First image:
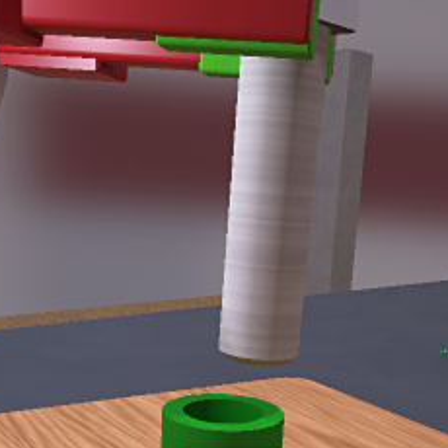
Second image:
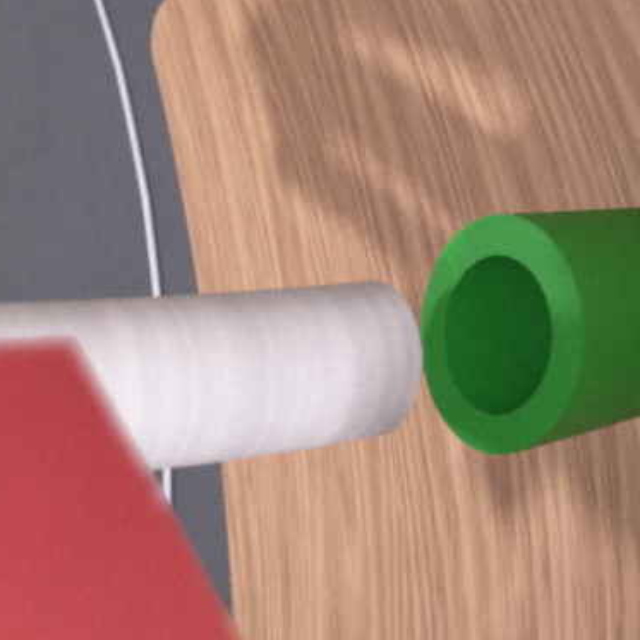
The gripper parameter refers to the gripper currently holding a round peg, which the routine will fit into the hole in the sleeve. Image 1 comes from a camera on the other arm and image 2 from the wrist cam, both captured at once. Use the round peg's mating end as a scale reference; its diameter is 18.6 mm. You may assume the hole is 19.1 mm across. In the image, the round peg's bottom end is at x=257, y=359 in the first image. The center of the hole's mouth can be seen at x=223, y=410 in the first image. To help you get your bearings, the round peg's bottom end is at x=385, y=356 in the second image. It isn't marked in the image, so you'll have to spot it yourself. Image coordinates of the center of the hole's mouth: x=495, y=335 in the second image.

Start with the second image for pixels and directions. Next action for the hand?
Shift the round peg 0.8 mm toward the top of the picture and 8.3 mm nearer to the camera. Then push it straight in.
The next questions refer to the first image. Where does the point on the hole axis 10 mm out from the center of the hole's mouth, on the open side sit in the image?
x=225, y=369
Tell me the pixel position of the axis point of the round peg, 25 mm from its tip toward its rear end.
x=267, y=252
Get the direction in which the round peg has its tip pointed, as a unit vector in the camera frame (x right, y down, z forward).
[-0.08, 0.96, 0.25]
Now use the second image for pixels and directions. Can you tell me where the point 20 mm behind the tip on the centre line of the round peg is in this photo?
x=251, y=373
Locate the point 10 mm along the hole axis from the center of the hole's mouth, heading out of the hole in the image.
x=440, y=343
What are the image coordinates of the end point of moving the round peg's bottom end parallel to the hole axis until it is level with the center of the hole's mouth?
x=451, y=348
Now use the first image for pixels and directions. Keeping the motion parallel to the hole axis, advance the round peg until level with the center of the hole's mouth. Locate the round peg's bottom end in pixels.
x=254, y=407
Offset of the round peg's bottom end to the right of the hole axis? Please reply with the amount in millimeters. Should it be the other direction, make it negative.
7.3
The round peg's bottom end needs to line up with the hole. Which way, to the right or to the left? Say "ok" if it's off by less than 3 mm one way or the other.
left
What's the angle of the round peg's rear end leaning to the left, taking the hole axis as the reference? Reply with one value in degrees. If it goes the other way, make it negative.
-1
